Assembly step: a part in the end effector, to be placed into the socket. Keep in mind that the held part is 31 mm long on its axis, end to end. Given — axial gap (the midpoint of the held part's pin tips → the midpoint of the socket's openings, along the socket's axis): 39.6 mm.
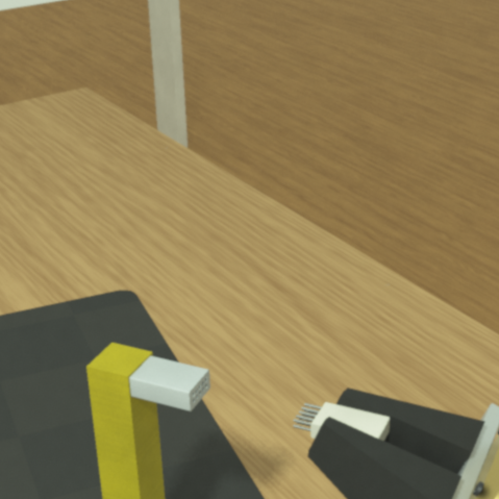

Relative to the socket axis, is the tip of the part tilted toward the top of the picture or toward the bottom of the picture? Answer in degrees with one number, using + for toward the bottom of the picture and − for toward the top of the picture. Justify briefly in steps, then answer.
Tip at [299, 415]
30 mm back along its center line: [379, 434]
If it were straight, that would be at [379, 434]
The difference has a component of 0.3 px toward the top of the picture
At about 2.92 px/mm, that's 0.3 / 2.92 = 0.1 mm
Its tail end leans asin(0.1 / 30) = 0° that way
Answer: 0
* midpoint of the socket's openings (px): [199, 390]
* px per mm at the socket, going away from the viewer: 1.1
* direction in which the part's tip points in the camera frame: [-0.92, -0.18, 0.36]
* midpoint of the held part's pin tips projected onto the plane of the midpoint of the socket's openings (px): [200, 390]
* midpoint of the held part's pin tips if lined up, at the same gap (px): [299, 414]
